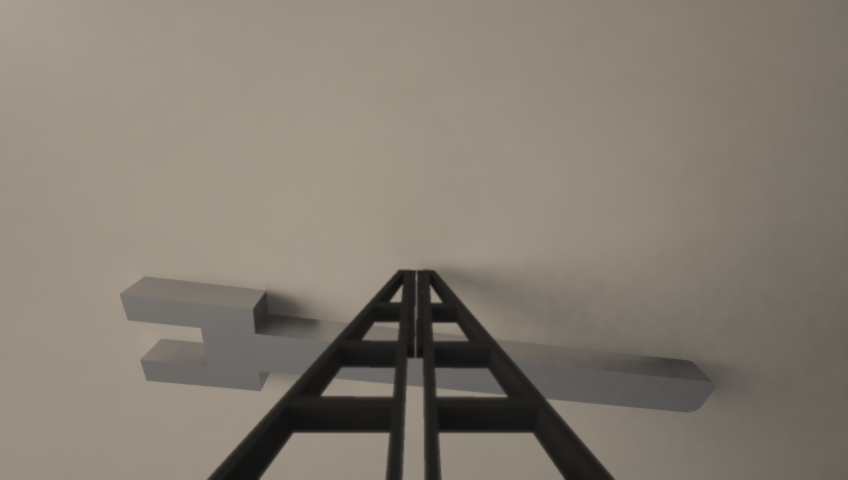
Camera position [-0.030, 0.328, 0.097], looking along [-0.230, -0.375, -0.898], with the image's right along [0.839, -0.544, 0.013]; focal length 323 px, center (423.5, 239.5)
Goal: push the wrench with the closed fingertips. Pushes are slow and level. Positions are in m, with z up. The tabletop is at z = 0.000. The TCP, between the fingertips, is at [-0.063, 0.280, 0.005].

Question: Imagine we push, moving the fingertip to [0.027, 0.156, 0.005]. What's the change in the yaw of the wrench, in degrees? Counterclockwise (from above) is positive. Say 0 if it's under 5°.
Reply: 0
